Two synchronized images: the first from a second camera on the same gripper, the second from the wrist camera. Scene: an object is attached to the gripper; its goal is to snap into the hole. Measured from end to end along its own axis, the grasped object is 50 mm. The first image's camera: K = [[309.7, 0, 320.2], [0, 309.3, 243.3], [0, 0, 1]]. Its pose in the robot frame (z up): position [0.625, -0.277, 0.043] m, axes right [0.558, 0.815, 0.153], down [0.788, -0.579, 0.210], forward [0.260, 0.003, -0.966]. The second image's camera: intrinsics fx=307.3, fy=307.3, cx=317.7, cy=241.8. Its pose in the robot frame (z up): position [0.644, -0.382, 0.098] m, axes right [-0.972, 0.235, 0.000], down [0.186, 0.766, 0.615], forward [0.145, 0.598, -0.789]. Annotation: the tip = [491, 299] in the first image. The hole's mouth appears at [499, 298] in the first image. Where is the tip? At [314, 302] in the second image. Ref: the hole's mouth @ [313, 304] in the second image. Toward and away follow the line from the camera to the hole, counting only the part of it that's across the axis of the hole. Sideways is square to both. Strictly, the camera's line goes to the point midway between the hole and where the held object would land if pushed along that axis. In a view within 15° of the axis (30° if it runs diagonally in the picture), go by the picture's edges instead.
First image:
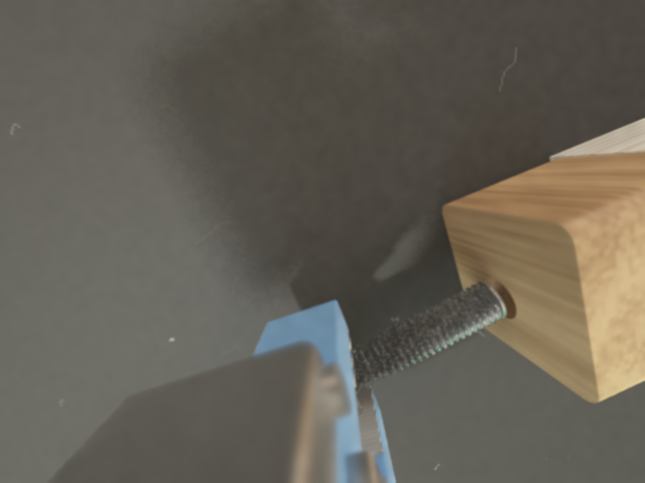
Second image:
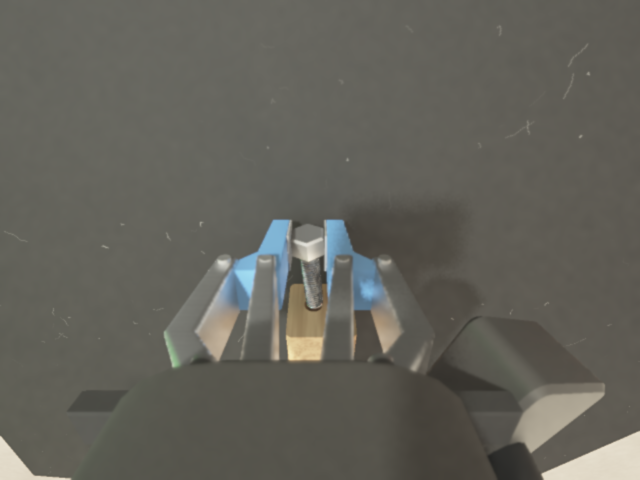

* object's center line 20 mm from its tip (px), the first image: [418, 336]
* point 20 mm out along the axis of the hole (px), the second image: [313, 279]
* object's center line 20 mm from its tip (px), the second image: [311, 277]
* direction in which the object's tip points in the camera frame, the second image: [0.07, 0.78, 0.62]
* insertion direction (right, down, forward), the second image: [0.00, 0.79, 0.61]
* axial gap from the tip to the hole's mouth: 2 mm
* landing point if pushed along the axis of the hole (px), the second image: [314, 304]
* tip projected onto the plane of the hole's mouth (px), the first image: [499, 295]
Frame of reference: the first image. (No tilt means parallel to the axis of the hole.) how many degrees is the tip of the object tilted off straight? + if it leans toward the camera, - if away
+2°
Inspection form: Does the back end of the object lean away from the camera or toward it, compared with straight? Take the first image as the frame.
The back end leans 2° away from the camera.
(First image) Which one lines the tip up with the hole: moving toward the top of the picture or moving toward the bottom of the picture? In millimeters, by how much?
0 mm
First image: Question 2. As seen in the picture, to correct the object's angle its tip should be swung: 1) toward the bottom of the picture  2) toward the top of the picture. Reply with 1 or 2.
1
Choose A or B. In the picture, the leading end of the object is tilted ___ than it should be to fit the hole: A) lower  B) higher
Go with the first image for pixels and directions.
B
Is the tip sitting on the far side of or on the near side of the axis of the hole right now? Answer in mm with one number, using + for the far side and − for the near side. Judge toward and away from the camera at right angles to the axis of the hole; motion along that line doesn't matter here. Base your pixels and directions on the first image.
0
